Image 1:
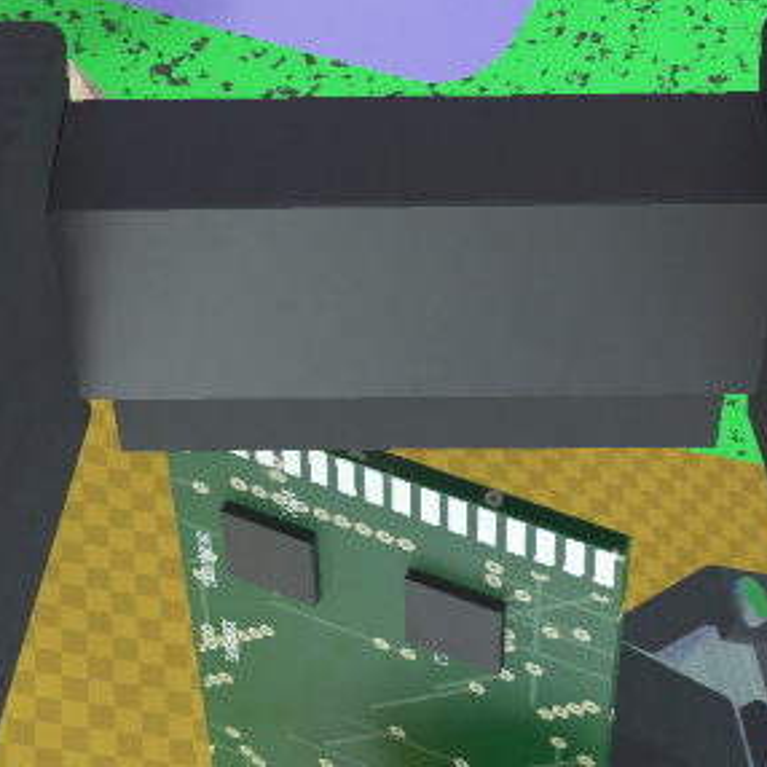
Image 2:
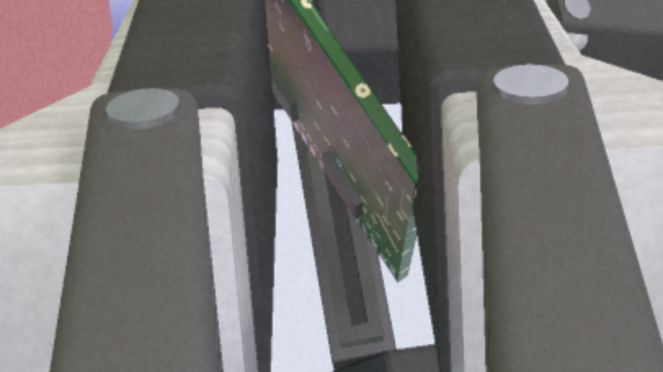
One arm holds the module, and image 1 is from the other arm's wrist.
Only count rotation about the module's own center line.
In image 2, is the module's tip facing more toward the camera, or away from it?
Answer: Away

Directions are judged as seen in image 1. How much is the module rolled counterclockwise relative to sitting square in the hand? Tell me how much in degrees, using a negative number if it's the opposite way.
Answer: -30
